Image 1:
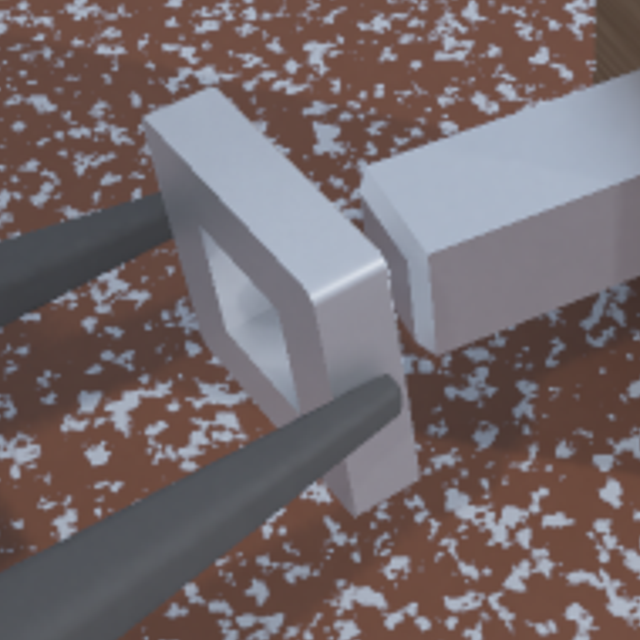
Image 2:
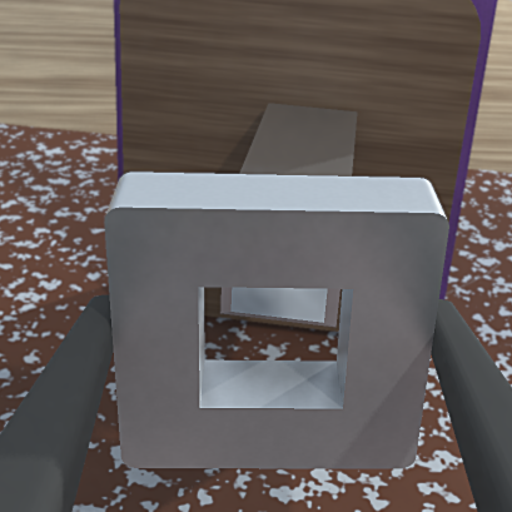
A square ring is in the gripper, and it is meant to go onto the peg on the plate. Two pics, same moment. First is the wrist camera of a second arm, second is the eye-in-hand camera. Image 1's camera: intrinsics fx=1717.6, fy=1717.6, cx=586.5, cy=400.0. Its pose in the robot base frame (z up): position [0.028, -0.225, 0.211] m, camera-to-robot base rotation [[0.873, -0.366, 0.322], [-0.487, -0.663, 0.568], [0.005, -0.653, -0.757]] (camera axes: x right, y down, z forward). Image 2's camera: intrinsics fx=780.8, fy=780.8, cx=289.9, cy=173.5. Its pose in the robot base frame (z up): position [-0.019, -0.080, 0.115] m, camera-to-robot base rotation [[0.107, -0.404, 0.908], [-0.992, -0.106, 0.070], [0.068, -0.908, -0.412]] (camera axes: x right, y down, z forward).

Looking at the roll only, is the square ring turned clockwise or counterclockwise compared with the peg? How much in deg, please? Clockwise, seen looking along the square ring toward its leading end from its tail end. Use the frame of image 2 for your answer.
Counterclockwise, 2°
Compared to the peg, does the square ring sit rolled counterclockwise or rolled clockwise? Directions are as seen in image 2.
Counterclockwise
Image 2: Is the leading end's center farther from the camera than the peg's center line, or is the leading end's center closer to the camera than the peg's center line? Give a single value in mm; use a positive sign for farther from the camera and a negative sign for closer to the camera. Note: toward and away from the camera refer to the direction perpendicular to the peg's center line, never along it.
-1.2
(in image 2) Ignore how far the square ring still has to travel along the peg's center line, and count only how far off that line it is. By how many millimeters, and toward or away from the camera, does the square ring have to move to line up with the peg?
1.2 mm away from the camera.
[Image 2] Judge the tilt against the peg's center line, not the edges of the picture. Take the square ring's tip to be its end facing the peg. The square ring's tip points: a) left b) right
a
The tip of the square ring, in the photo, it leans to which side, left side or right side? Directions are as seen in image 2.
left
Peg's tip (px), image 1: (387, 267)
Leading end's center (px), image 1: (318, 286)
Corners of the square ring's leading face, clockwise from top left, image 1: (209, 79), (387, 256), (422, 485), (263, 309)
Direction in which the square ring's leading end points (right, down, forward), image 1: [0.79, -0.47, 0.39]
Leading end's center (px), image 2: (272, 305)
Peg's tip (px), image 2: (280, 277)
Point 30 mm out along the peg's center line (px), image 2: (250, 408)
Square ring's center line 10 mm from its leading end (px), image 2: (273, 350)
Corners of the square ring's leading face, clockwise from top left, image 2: (117, 170), (434, 177), (402, 418), (132, 417)
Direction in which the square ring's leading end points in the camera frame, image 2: [-0.03, -0.43, 0.90]
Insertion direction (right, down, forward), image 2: [0.11, -0.40, 0.91]
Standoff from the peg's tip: 9.8 mm
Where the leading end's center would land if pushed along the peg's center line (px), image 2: (280, 270)
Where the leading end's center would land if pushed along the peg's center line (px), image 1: (387, 260)
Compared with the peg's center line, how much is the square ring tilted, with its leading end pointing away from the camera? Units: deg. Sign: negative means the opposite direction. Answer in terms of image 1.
5
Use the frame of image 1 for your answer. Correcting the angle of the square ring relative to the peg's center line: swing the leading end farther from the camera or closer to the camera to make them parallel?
Closer
